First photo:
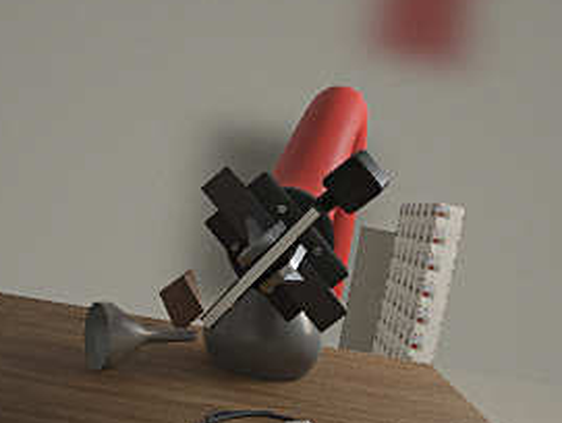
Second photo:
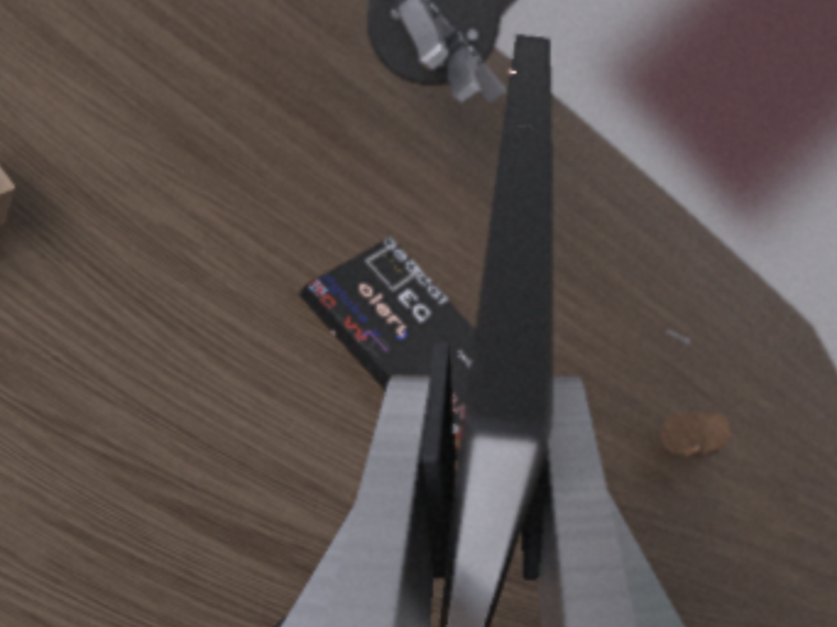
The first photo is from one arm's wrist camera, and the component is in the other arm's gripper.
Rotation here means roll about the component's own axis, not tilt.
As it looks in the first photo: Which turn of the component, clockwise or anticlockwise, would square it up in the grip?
clockwise

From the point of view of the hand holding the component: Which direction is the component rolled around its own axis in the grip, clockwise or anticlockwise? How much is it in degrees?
6° clockwise

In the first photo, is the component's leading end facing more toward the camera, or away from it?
toward

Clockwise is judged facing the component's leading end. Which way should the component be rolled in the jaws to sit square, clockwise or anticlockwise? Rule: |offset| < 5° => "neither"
clockwise
